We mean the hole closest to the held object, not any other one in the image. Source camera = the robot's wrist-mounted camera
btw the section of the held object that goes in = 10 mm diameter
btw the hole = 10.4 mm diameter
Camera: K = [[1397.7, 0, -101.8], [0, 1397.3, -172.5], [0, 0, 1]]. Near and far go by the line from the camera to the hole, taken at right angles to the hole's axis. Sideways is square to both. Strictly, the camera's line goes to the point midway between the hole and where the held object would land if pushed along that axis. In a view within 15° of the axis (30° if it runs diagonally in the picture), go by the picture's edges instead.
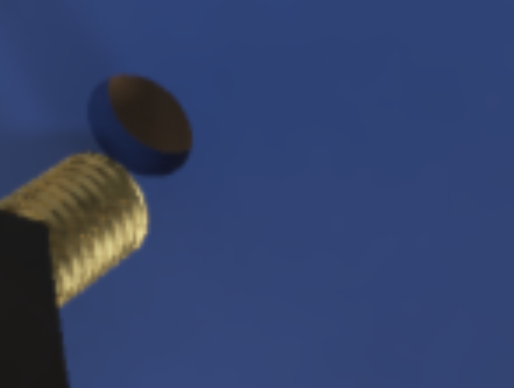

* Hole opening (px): [138, 126]
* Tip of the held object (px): [103, 201]
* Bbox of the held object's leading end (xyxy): [60, 150, 149, 252]
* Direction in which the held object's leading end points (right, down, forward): [0.66, -0.19, 0.72]
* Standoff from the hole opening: 5.6 mm
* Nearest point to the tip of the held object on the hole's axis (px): [113, 155]
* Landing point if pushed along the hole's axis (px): [129, 171]
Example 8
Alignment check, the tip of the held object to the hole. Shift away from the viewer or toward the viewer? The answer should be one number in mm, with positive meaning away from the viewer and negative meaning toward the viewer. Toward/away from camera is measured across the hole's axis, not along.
-4.8
